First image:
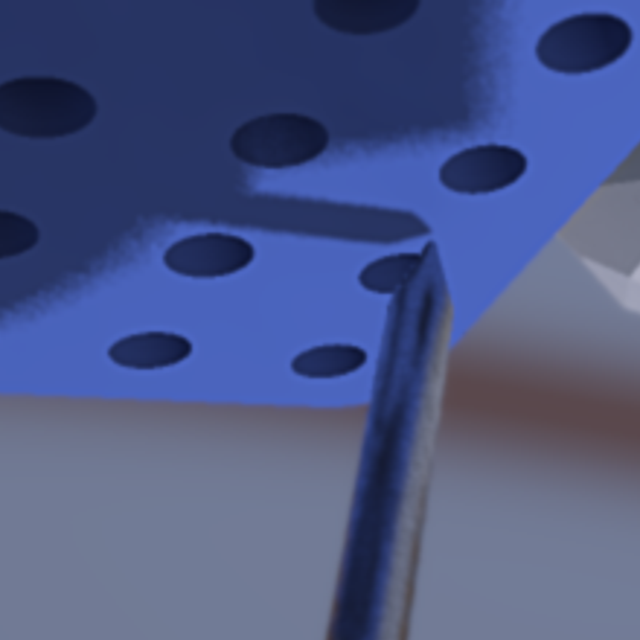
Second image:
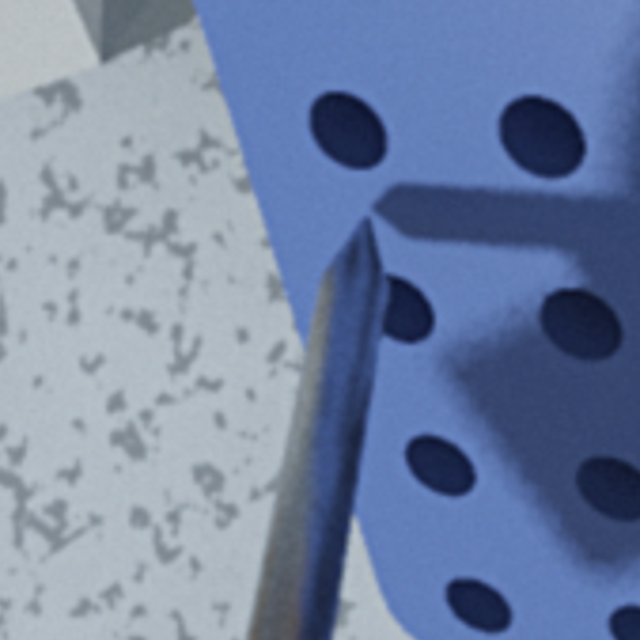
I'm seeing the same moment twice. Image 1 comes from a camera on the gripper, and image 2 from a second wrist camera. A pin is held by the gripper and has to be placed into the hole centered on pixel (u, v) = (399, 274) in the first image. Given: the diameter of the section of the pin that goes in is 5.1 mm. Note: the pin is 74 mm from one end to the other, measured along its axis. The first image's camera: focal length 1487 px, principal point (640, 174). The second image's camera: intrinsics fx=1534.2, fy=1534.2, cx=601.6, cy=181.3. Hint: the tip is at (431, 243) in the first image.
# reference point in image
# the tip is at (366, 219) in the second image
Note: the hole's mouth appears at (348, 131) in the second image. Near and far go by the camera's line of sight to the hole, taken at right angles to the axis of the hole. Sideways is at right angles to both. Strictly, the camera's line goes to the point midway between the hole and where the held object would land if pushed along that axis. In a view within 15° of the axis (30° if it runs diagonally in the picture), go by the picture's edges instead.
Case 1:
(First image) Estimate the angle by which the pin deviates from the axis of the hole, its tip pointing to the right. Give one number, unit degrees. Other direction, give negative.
+12.2
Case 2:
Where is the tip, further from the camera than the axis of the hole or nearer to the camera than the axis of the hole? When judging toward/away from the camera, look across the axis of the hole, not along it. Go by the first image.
nearer
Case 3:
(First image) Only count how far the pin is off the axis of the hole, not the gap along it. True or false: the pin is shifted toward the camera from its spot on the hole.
True
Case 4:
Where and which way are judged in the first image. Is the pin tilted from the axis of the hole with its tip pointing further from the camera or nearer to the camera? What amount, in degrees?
further, 18.9 degrees
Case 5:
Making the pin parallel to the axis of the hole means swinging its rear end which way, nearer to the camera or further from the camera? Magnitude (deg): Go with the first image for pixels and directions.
further, 18.9 degrees
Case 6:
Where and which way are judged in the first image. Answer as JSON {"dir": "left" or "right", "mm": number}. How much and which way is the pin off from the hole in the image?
{"dir": "right", "mm": 3.0}
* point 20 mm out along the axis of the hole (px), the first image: (430, 495)
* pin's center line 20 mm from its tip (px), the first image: (401, 431)
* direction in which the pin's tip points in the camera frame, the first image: [0.00, -0.63, 0.78]
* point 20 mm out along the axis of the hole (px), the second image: (197, 274)
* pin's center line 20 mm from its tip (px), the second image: (331, 412)
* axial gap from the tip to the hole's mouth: 0.0013 m
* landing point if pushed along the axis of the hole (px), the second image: (374, 211)
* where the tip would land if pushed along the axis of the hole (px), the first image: (429, 230)
